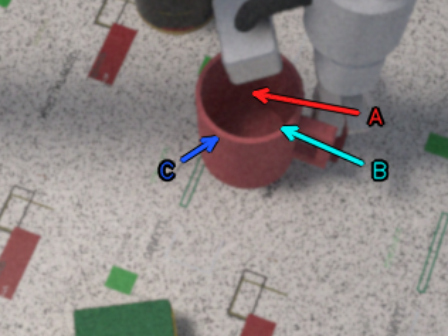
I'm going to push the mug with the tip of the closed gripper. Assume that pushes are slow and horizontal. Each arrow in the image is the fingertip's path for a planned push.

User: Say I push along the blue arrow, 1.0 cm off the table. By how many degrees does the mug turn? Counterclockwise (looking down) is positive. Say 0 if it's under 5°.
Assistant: -17
